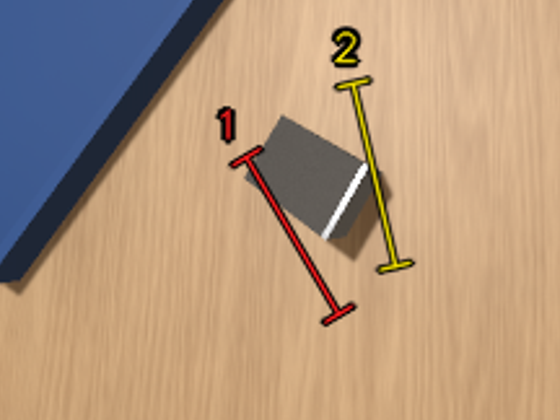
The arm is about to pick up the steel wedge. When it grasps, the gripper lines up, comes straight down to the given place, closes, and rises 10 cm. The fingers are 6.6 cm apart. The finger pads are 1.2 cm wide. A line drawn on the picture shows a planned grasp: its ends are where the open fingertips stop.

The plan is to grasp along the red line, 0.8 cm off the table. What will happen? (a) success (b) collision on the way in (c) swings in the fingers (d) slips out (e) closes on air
d
